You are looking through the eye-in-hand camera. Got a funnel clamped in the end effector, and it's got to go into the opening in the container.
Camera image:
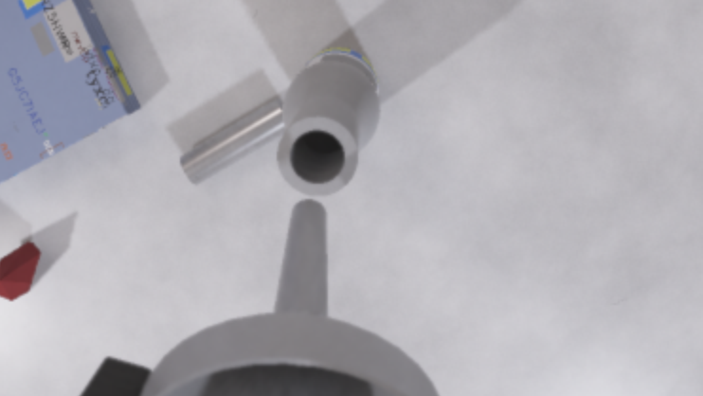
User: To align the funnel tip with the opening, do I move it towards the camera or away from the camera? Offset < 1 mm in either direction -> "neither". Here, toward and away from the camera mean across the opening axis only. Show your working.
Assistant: Tip at [308, 215], opening at [317, 157]
Gap along the axis ≈ 11.3 mm
Pushed straight in, it lands at [312, 201]
Its miss has a component of 44.3 px away from the camera
Scale that way ≈ 3.82 px/mm
Offset = 44.3 / 3.82 = 11.6 mm
Final answer: Towards
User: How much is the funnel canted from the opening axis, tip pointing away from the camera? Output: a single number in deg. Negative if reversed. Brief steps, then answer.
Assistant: If it were straight, the funnel would be seen about 18° from end-on
It's seen about 26° from end-on
Its rear end leans 26 - 18 = 8° away from the camera, so its tip points towards the camera
Final answer: -8
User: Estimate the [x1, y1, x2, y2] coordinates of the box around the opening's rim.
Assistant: [289, 130, 345, 183]
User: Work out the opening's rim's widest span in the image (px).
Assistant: 55
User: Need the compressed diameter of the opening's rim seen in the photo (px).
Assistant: 54
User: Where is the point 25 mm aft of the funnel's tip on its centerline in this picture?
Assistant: [304, 267]
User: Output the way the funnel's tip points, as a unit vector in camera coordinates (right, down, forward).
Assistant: [-0.06, -0.35, 0.93]
